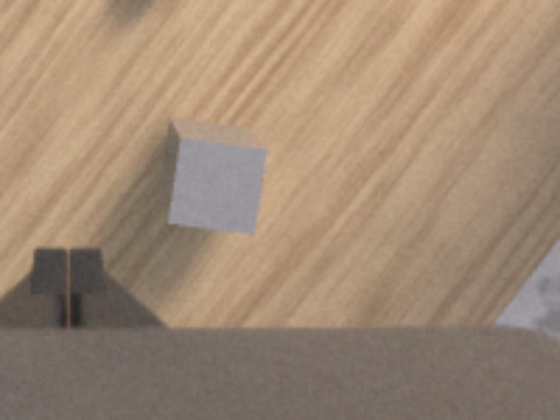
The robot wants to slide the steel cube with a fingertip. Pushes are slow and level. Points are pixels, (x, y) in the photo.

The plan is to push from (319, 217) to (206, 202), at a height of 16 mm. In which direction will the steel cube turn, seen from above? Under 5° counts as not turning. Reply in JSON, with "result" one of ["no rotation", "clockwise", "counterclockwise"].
{"result": "clockwise"}
